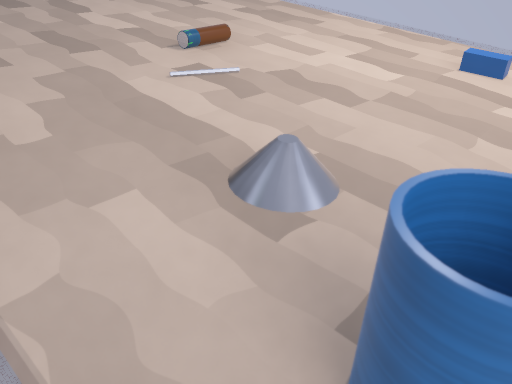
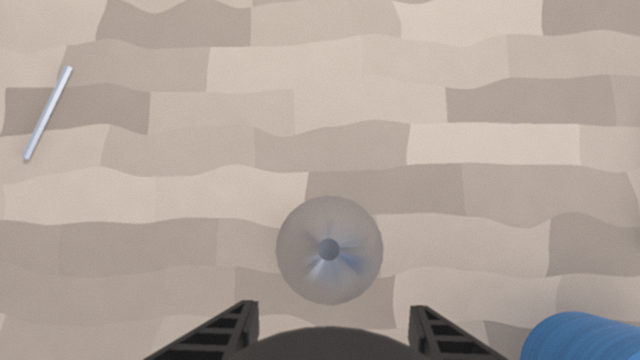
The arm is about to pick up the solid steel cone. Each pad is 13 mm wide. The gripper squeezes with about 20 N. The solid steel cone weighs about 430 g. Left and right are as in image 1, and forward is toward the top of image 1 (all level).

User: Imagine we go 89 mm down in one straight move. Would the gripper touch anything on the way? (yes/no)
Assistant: no
